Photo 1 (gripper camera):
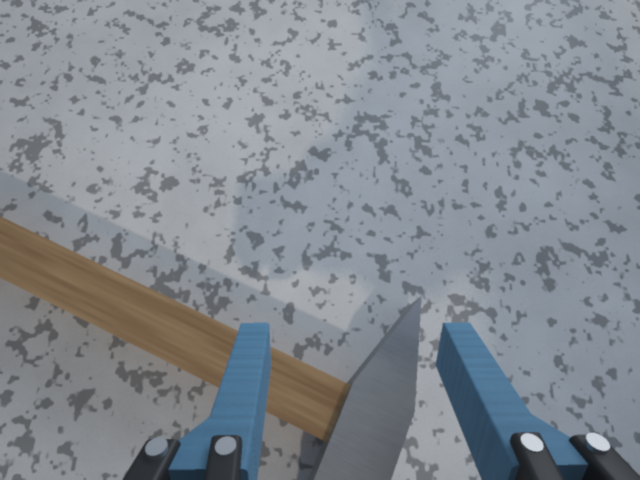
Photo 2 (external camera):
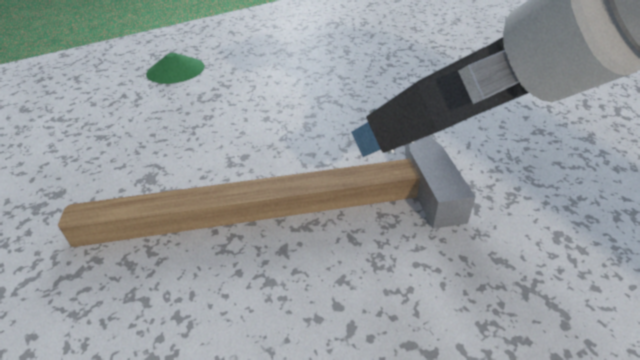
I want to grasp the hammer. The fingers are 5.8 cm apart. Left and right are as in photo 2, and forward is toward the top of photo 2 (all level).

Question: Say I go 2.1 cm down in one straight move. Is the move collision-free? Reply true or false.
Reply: false
